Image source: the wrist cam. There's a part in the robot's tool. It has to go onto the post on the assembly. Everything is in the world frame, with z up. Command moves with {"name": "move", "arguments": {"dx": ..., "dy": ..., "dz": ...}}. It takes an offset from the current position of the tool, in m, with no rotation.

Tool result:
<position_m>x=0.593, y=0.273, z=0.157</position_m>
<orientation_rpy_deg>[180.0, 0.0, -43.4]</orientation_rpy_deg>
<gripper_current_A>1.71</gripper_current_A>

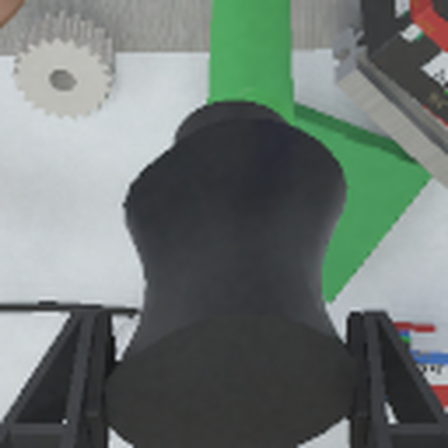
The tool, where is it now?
x=0.593, y=0.273, z=0.157

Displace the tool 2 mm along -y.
{"name": "move", "arguments": {"dx": 0.000, "dy": -0.002, "dz": 0.000}}
